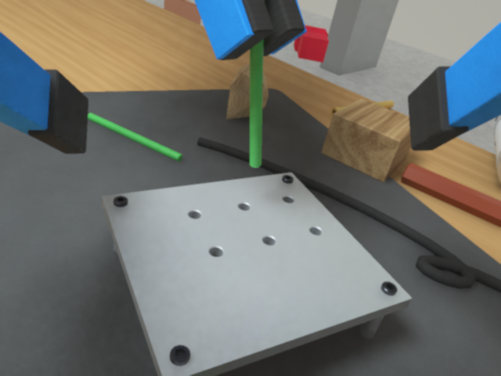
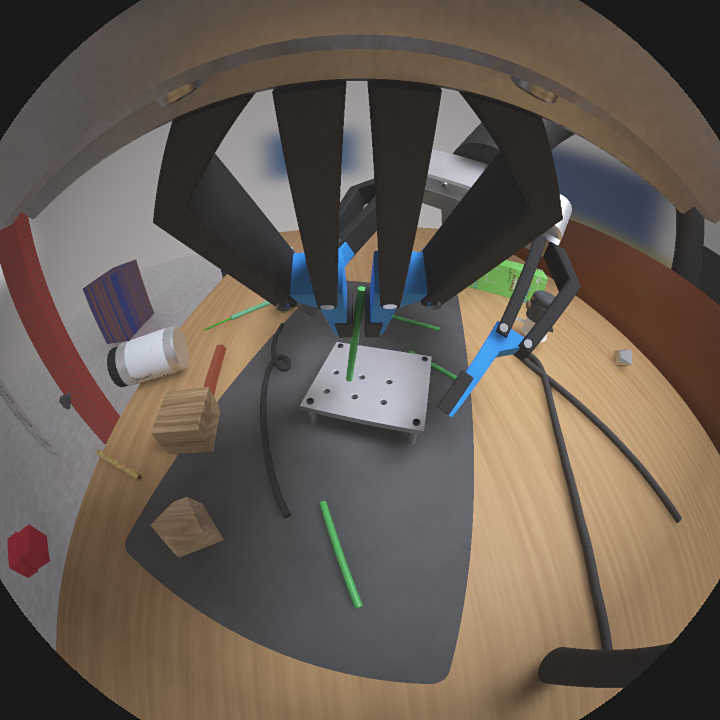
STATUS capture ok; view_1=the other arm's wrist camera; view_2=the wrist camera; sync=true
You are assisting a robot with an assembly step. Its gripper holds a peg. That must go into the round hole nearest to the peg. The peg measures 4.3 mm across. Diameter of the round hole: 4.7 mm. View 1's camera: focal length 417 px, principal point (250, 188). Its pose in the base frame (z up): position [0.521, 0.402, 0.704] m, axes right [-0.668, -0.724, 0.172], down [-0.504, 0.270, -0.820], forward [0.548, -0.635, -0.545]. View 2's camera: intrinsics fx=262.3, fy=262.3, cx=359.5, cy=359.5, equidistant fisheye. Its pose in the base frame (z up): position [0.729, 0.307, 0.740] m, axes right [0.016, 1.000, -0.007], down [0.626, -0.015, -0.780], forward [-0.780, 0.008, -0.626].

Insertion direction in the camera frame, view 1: [-0.17, 0.82, 0.55]
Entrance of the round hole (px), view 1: (244, 206)
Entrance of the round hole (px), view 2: (354, 396)
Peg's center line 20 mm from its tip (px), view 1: (255, 114)
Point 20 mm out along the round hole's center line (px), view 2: (353, 374)
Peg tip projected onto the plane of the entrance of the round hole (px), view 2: (350, 397)
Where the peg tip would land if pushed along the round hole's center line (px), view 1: (247, 202)
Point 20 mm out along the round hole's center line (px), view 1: (253, 161)
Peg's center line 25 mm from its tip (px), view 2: (353, 350)
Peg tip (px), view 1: (255, 165)
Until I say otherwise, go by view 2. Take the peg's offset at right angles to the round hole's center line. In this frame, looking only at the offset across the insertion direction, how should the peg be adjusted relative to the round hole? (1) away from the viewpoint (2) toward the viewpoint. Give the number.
1
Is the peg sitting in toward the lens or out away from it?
in
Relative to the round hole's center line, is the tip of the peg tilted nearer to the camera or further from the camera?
Further
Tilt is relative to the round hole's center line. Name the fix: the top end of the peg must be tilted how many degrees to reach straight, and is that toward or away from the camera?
7 degrees away from the camera
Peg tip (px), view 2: (349, 379)
